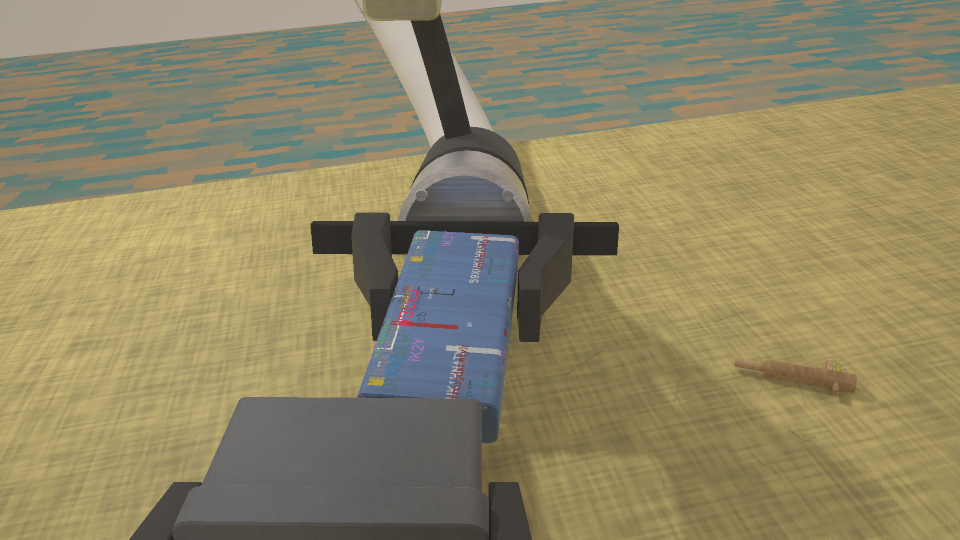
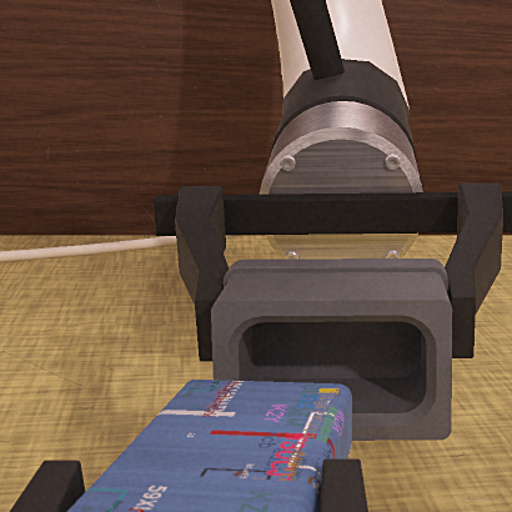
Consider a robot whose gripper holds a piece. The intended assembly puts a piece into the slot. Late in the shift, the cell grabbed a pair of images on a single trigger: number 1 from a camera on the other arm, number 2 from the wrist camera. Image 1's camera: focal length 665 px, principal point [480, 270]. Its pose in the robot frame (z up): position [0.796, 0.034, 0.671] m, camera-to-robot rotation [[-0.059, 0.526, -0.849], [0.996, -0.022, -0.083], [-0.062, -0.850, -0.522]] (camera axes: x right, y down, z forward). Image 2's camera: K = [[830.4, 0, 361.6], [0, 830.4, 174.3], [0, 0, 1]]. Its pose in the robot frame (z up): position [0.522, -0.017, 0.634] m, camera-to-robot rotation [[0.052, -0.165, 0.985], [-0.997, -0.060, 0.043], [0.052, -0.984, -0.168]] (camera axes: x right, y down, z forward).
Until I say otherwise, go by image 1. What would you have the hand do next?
Tilt the piece's back end 5 degrees to the left and 4 degrees further from the camera, pivoting on its tip. Shift the piece 13.1 mm to the left. Then slide it straight in.

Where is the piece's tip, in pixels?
[427, 419]

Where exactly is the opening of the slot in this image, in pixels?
[365, 449]

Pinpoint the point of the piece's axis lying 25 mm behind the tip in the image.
[443, 349]

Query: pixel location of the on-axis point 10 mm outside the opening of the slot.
[372, 416]

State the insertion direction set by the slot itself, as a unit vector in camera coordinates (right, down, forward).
[-0.01, 0.55, -0.84]

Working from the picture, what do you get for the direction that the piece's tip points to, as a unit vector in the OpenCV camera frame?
[-0.11, 0.59, -0.80]

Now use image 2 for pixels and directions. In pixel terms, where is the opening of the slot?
[332, 371]

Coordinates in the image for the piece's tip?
[267, 415]

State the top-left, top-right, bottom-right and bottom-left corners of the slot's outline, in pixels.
[236, 325], [427, 324], [427, 417], [239, 418]

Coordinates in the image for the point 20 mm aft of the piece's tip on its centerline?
[243, 457]

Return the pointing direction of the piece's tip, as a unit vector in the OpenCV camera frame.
[0.11, -0.09, 0.99]

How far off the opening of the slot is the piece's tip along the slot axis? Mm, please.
13.1 mm

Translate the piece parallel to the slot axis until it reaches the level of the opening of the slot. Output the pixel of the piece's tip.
[274, 389]

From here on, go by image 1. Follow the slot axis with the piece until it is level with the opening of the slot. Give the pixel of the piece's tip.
[423, 462]

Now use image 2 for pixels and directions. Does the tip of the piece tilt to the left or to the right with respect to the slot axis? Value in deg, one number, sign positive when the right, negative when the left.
6

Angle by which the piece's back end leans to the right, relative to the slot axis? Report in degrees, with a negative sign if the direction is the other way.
-6
